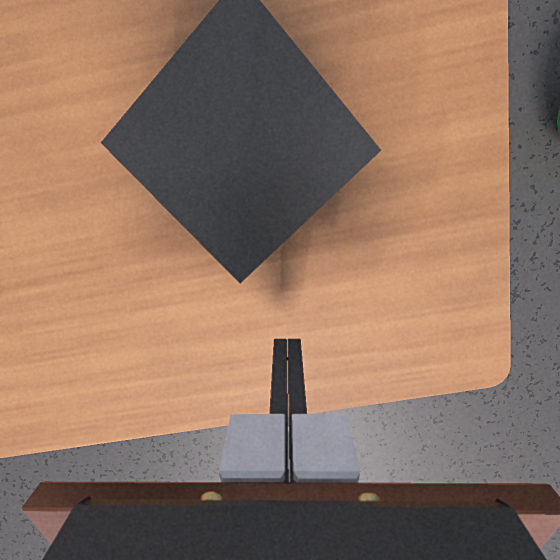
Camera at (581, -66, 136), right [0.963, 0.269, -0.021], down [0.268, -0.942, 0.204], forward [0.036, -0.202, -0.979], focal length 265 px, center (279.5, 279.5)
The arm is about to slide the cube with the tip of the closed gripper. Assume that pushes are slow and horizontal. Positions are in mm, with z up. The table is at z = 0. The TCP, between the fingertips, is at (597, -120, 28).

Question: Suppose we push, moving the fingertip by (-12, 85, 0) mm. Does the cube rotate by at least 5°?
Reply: Yes

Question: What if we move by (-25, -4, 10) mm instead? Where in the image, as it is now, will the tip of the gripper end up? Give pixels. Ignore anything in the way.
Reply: (226, 358)
